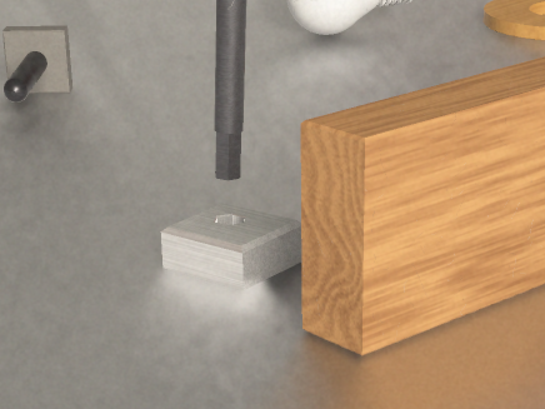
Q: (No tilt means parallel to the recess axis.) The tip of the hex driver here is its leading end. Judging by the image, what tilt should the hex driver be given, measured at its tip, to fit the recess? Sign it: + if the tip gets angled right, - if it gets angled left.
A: 3°
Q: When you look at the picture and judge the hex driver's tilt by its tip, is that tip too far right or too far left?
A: The tip is too far left.
